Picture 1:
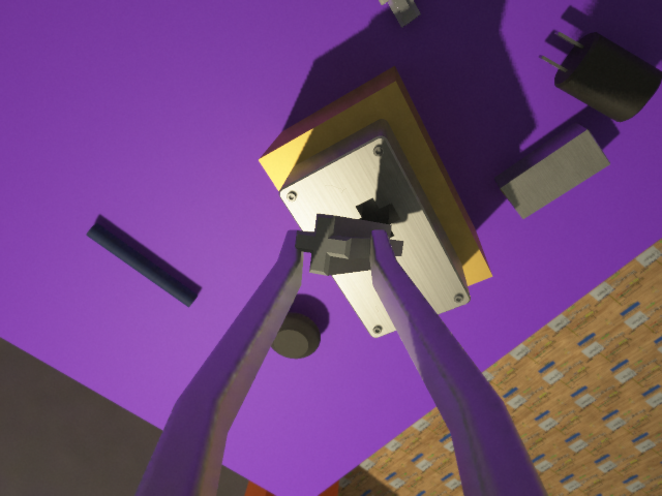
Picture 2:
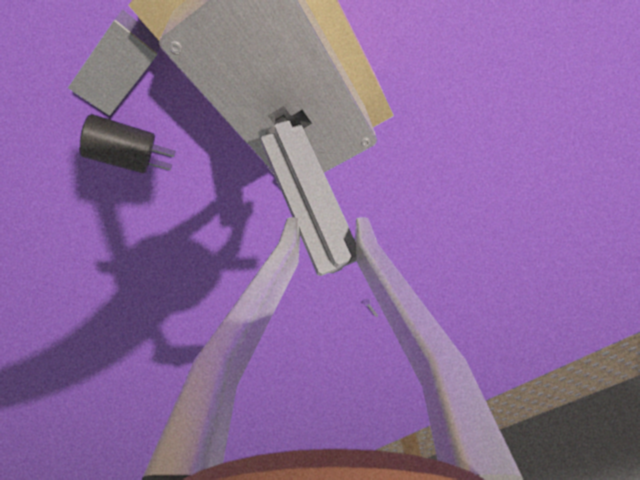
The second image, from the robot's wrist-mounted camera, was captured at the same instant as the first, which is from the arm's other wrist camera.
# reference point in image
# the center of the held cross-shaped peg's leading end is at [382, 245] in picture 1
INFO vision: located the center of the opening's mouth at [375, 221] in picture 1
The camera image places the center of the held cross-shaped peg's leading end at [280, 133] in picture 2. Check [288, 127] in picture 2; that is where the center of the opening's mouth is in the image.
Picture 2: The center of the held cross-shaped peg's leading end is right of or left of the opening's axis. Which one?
Left

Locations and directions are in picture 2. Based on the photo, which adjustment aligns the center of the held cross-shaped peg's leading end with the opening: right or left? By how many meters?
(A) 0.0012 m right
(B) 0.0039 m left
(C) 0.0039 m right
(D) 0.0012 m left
C

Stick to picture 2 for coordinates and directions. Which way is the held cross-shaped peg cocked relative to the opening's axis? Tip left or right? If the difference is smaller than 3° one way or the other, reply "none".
Left

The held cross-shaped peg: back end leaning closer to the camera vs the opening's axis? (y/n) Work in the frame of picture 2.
No

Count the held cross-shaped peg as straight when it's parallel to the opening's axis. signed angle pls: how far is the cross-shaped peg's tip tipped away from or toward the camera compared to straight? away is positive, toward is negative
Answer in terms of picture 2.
-27°

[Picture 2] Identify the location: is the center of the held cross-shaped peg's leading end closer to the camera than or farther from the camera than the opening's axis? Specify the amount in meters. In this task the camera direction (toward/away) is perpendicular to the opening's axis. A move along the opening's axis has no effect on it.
Closer, 0.0055 m

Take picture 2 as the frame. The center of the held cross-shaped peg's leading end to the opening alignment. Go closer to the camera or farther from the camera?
Farther

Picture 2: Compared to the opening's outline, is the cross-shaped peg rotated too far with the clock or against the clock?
with

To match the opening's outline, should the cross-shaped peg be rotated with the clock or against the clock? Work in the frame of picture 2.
against

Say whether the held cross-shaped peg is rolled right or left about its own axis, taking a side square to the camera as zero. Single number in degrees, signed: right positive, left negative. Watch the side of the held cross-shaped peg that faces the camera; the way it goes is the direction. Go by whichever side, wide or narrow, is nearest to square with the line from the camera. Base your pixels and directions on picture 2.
14
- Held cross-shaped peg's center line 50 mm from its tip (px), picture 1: [339, 244]
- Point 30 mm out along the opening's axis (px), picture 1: [372, 252]
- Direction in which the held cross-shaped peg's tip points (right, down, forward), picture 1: [0.39, 0.00, 0.92]
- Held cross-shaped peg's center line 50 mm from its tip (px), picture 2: [324, 233]
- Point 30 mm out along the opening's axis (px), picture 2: [292, 165]
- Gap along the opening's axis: 0.0133 m
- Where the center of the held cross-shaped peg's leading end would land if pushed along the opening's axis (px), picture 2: [279, 117]
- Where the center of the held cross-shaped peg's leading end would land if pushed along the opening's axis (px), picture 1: [383, 232]

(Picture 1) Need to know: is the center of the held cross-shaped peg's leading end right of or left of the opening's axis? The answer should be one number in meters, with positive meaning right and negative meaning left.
0.0039

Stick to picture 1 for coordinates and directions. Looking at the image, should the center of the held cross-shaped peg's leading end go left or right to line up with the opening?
Left
